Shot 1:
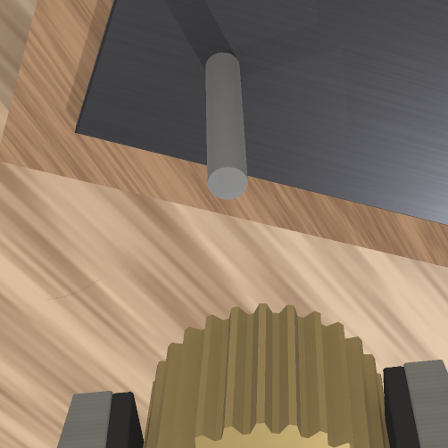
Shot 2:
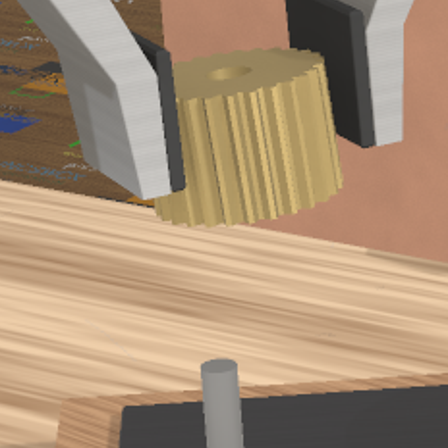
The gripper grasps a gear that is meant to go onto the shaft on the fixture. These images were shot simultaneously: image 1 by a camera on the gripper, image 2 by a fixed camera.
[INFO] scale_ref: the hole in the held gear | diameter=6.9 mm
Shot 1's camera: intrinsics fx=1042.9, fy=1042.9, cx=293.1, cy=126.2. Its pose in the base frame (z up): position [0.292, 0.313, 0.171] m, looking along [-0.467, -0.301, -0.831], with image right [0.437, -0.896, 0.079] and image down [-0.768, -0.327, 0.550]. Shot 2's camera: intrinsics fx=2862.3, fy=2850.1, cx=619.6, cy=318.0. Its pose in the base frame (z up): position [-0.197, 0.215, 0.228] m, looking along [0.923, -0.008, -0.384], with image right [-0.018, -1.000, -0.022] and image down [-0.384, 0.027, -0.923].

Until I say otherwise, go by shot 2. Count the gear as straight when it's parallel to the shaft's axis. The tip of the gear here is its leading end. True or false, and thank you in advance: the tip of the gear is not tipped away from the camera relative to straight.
True

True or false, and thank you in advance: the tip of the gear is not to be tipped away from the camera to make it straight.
False

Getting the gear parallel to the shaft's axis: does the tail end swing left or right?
Right

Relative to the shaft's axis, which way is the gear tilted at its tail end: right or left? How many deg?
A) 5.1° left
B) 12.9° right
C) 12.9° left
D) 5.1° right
A

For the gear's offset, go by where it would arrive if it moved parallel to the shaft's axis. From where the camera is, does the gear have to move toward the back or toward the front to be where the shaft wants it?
back

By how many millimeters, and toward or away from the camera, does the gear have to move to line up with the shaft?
8 mm away from the camera.
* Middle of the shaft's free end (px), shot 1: (227, 183)
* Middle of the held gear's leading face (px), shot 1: (267, 395)
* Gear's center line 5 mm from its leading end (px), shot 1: (267, 425)
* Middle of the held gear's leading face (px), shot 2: (249, 196)
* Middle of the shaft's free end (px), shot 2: (218, 365)
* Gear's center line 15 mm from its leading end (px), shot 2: (233, 100)
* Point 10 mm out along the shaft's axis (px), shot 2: (213, 306)
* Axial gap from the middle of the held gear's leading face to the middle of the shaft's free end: 31 mm
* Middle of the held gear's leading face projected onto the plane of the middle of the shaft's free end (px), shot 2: (263, 383)
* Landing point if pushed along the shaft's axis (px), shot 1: (255, 236)

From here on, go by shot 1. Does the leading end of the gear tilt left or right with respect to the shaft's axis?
Right

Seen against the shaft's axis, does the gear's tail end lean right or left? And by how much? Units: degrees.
Left, 3.6°
